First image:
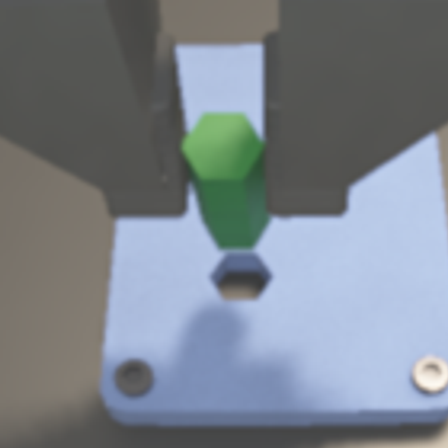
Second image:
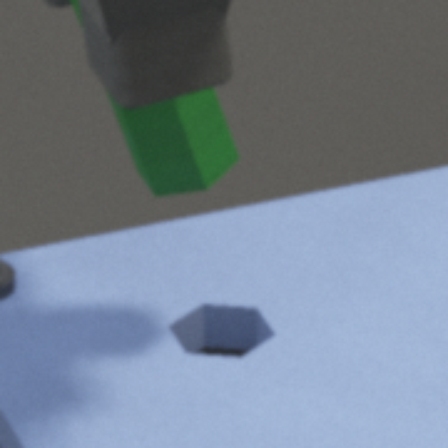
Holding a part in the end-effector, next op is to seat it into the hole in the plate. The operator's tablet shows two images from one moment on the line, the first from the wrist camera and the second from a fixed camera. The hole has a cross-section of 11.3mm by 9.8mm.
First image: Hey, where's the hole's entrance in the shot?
[241, 277]
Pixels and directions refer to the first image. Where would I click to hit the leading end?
[236, 221]
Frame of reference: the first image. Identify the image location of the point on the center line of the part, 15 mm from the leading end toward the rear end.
[230, 185]
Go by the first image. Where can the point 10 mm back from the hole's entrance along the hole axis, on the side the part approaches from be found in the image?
[238, 244]
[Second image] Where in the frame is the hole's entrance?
[221, 330]
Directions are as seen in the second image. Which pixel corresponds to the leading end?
[188, 165]
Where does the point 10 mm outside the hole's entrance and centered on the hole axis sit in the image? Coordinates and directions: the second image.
[218, 247]
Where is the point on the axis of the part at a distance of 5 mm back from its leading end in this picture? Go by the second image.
[173, 125]
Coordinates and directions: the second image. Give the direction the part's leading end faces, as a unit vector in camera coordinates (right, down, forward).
[0.19, 0.72, 0.67]
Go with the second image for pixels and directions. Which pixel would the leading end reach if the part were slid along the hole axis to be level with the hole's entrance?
[195, 336]
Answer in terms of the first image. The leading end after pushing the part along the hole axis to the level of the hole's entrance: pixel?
[241, 291]
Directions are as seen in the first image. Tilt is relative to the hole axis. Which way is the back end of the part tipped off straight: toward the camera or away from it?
The back end is tipped toward the camera.
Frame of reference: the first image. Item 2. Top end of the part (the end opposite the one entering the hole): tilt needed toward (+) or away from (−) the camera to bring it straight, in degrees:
-16°
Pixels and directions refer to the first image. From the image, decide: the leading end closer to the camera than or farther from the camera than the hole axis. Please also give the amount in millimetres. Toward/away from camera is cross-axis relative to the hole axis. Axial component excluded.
3 mm closer
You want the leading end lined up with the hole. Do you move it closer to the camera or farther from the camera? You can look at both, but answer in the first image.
Farther
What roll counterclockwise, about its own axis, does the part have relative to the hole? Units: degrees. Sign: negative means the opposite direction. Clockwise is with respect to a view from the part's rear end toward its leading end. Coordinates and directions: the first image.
0
